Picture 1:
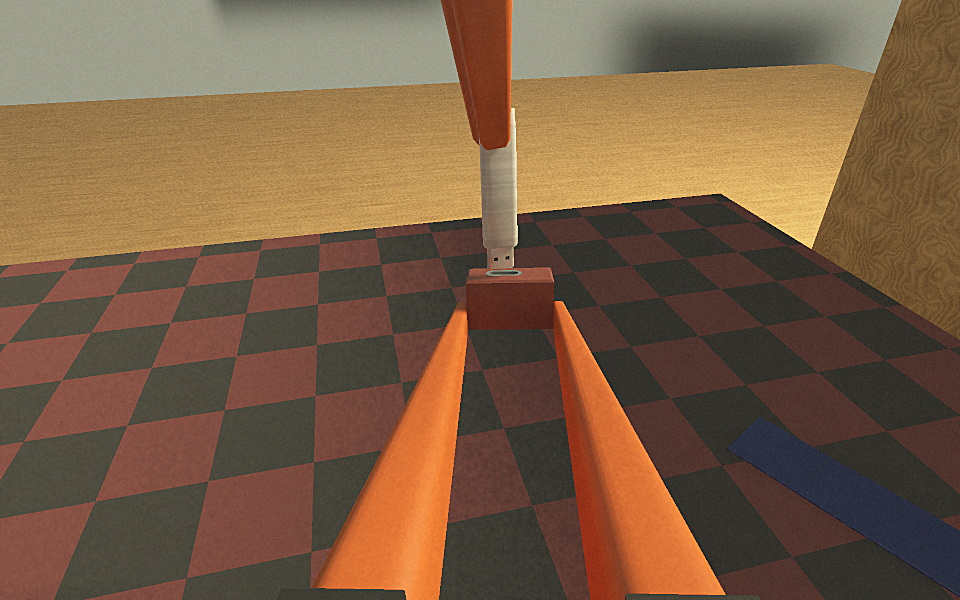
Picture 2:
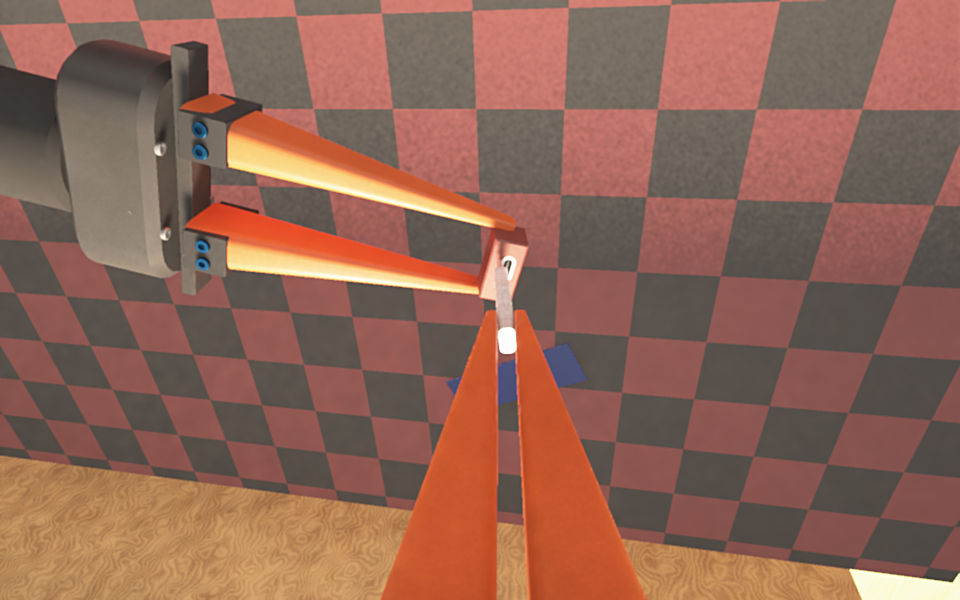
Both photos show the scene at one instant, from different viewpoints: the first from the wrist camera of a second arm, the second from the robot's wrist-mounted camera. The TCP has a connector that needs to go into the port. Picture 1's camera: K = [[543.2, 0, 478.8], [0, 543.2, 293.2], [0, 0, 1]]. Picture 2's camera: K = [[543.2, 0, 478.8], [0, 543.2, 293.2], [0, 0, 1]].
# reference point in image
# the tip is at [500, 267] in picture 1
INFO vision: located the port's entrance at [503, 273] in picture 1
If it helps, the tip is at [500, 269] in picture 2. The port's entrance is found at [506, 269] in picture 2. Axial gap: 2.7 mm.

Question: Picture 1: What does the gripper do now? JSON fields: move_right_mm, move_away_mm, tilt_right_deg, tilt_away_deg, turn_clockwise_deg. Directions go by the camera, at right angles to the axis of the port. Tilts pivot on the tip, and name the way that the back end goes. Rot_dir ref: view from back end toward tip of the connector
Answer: {"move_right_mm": 0.9, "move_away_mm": 3.0, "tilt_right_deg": 0, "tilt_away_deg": 1, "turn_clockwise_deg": 18}
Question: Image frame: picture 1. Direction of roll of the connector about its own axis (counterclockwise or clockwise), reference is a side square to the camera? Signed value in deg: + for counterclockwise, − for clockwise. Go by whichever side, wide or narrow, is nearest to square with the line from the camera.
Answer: 16.9
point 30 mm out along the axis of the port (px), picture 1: [502, 176]
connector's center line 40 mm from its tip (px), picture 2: [506, 329]
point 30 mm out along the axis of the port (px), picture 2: [512, 311]
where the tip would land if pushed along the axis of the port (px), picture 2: [499, 265]
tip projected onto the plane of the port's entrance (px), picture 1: [501, 276]
